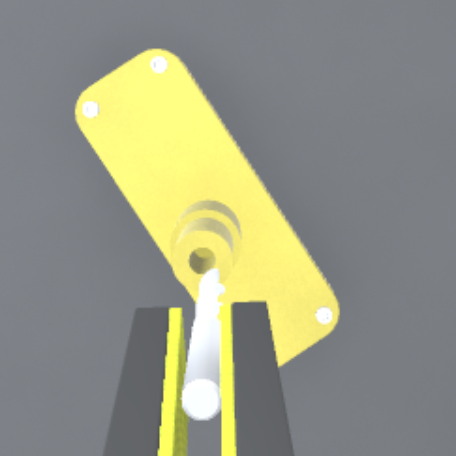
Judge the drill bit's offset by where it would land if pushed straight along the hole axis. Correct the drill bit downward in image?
No
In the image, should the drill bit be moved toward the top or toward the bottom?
Top
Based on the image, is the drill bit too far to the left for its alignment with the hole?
No
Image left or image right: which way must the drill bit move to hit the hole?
Image left
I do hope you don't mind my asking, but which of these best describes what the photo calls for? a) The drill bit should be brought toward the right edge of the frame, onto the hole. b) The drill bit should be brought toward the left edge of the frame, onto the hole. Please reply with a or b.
b
